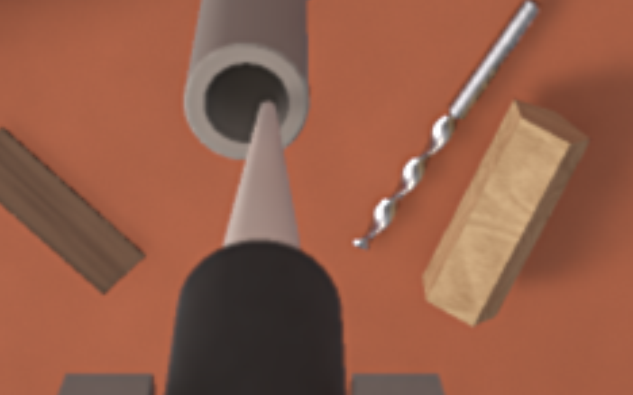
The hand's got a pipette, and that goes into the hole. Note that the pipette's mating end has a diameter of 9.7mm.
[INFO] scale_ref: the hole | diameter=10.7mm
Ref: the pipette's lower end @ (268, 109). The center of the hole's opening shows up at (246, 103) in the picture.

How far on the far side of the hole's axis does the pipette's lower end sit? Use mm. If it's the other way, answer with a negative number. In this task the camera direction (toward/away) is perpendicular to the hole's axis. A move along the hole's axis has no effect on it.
1
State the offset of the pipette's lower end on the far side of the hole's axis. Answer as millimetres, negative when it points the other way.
1
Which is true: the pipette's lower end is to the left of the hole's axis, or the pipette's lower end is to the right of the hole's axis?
Right
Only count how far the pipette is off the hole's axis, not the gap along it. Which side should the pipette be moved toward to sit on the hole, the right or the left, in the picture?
left
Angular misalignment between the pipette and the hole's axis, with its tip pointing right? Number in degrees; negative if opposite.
0.0
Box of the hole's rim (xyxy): [203, 62, 289, 143]
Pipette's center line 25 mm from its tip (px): (264, 191)
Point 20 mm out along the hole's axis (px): (241, 166)
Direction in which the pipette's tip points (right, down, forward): [0.00, -0.29, 0.96]
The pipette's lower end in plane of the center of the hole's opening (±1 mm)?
Yes
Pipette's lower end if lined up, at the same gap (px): (246, 103)
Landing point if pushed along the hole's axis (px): (268, 108)
